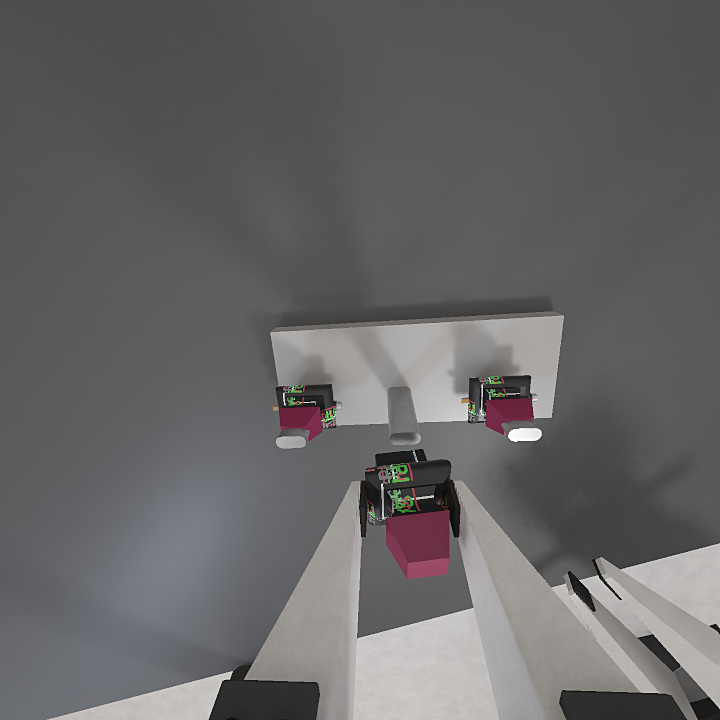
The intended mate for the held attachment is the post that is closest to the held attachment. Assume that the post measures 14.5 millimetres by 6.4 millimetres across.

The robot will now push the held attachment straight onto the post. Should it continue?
Not yet. Tilt the held attachment's rear end 7° left and 11° closer to the camera, pivoting on its leading end. Shift the held attachment 3.7 mm right and 3.1 mm closer to the camera. Then slide it straight on.

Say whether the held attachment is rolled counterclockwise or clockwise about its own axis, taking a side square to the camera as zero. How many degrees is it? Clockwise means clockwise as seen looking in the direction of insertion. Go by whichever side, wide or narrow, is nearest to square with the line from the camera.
11° clockwise

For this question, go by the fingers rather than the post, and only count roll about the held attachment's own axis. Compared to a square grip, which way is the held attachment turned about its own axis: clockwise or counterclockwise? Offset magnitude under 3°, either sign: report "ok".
ok
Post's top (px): (404, 438)
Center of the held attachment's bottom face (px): (399, 461)
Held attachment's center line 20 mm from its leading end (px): (409, 500)
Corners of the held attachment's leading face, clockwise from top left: (374, 453), (423, 448), (422, 469), (375, 475)
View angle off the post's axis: 32°
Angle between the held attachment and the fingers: 13°
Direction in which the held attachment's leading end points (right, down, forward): [-0.10, -0.47, 0.87]

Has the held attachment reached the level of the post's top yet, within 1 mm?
No
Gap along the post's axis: 12.8 mm
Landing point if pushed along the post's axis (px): (397, 445)
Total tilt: 13°
